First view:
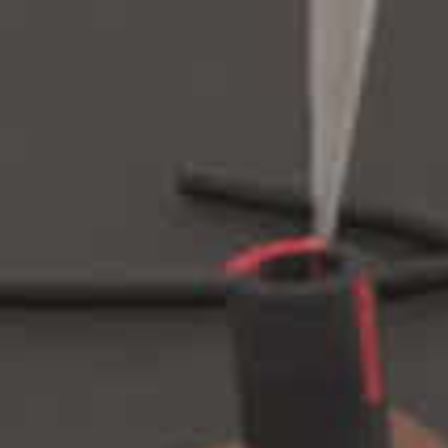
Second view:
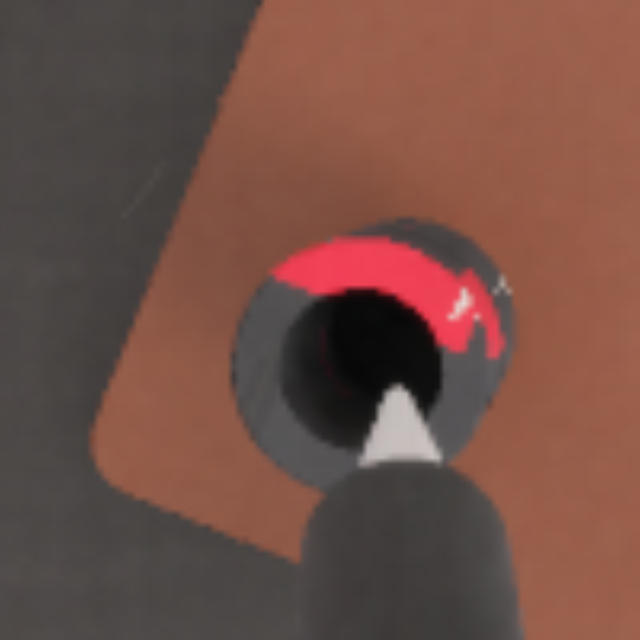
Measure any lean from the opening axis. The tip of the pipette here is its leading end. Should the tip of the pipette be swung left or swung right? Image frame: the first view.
It should be swung right.

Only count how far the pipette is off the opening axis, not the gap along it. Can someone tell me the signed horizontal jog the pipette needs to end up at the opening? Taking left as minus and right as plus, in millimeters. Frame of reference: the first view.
-3.9 mm

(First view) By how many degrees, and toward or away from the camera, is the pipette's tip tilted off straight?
3 degrees, away from the camera.

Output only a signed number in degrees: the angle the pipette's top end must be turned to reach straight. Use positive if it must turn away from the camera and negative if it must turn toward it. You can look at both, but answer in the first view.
3
